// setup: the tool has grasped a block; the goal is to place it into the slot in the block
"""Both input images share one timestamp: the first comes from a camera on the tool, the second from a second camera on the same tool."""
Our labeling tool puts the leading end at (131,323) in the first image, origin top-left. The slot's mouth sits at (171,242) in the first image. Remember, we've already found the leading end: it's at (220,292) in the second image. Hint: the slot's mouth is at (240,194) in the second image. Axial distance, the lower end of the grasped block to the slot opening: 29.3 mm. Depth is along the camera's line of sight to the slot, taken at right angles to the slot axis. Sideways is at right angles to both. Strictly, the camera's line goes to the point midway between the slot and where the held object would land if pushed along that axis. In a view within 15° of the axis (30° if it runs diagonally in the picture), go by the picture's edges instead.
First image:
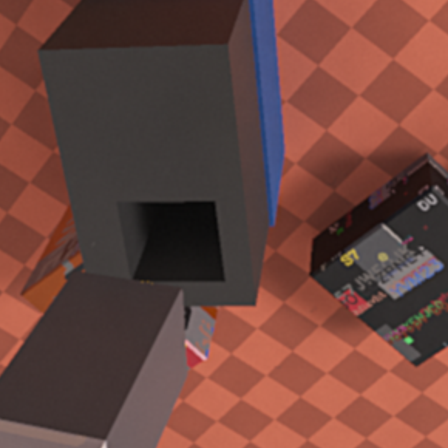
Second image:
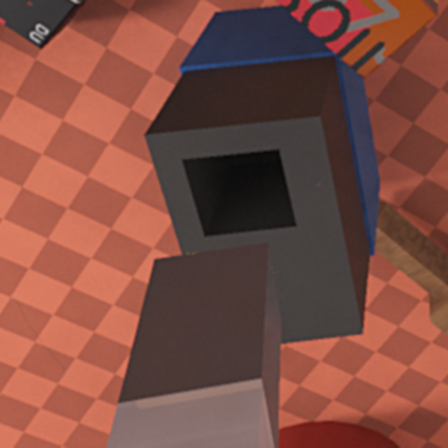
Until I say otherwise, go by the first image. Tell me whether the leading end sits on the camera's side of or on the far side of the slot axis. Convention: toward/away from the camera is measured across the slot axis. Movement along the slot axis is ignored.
Camera's side
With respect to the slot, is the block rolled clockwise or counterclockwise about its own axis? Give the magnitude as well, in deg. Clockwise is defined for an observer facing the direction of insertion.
Clockwise, 4.2°
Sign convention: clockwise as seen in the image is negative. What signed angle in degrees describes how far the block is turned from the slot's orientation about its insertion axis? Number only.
-4.2
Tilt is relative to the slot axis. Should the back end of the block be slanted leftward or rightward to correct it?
It should be slanted rightward.
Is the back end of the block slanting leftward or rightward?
It slants leftward.
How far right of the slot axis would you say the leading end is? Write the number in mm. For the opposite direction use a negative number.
-2.5
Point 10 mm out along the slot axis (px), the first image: (162,271)
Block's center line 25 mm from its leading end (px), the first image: (73,429)
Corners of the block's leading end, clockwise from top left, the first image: (74,270), (182,287), (187,375), (85,356)
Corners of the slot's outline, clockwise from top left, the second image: (181,159), (279,148), (297,226), (204,236)
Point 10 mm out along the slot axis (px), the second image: (231,220)
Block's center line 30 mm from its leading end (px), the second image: (204,415)
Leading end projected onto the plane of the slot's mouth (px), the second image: (249,205)
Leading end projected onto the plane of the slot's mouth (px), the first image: (164,230)
